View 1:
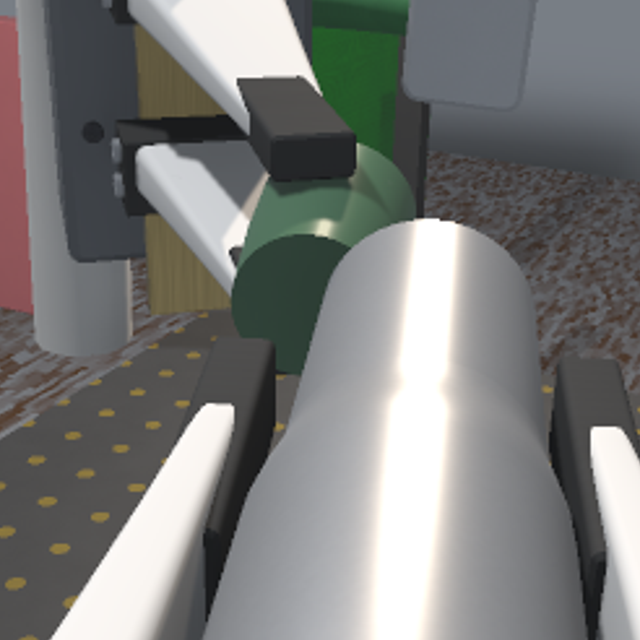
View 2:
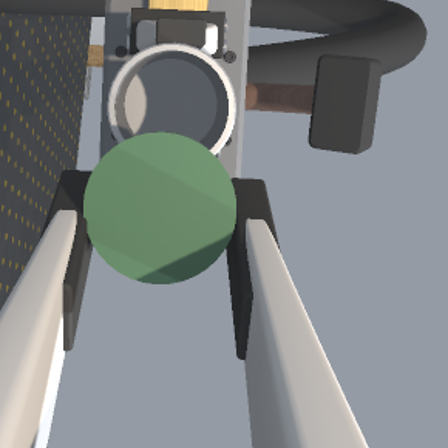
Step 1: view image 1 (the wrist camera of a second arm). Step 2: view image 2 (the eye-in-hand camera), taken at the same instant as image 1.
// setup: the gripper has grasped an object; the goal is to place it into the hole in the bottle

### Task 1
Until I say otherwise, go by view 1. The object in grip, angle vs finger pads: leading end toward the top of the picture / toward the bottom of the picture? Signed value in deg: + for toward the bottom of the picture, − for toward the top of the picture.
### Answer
-2
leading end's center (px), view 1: [308, 307]
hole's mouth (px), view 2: [171, 107]

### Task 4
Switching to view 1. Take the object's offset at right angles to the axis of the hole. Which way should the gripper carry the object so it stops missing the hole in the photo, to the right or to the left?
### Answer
It should carry it to the right.

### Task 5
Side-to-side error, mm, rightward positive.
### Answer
-15.6 mm
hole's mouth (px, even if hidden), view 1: [428, 317]
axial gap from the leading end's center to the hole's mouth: 0.8 mm
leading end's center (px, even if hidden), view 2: [167, 182]
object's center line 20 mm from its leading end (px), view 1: [326, 251]
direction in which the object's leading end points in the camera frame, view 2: [0.04, -0.07, 1.00]

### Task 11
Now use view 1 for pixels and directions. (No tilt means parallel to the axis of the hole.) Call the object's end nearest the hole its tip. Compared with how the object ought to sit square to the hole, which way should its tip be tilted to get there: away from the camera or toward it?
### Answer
Away from the camera

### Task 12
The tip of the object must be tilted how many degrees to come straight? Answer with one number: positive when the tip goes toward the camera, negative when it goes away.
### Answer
-2°
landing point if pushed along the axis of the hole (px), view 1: [307, 310]
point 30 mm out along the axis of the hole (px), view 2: [172, 111]
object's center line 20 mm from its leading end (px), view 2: [163, 195]
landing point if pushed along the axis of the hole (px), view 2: [167, 181]
